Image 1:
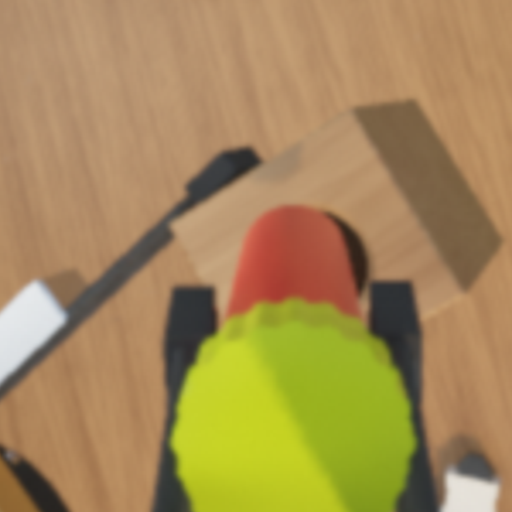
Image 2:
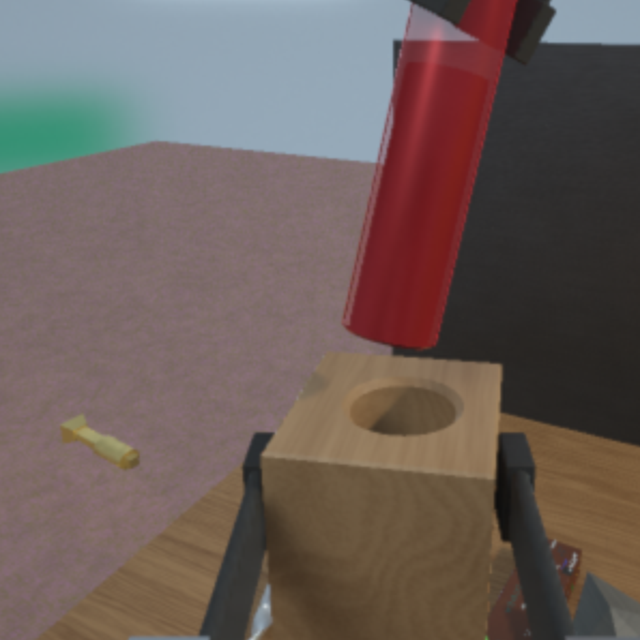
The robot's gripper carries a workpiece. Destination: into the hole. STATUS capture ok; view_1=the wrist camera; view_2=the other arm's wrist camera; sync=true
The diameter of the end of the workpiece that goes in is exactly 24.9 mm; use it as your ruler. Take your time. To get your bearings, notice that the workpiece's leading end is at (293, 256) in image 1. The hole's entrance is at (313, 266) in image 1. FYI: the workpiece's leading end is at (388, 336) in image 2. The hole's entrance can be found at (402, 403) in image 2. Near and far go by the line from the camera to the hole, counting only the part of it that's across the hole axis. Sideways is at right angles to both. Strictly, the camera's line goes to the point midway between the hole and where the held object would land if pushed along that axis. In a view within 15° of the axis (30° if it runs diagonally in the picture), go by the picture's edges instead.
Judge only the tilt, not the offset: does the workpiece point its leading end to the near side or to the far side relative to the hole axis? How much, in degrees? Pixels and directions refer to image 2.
Near side, 11°

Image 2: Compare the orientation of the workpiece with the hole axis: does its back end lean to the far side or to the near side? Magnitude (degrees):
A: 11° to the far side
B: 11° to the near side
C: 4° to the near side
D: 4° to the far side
A

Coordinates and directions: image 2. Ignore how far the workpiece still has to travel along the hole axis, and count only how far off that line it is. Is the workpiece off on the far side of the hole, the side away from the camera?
Yes

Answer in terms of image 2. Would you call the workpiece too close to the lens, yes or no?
No

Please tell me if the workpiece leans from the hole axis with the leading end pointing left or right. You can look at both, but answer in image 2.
Left

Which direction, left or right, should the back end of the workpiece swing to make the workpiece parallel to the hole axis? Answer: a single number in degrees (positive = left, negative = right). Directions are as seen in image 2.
+12

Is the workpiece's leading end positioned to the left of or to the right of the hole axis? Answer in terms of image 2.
Left

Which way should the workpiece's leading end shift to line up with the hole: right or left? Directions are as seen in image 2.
Right
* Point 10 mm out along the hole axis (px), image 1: (302, 273)
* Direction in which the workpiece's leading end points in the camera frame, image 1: [-0.01, 0.03, 1.00]
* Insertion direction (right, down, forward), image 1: [0.27, 0.06, 0.96]
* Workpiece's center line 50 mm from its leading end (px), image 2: (431, 145)
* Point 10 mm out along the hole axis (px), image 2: (403, 369)
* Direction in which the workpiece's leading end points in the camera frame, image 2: [-0.22, 0.97, 0.12]
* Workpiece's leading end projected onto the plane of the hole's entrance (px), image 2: (388, 397)
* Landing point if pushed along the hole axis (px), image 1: (313, 244)

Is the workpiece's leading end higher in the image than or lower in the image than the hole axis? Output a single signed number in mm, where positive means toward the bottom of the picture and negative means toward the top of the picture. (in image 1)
-4.5

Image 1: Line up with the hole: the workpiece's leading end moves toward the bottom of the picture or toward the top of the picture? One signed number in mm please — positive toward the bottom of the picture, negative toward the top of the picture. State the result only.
+4.5
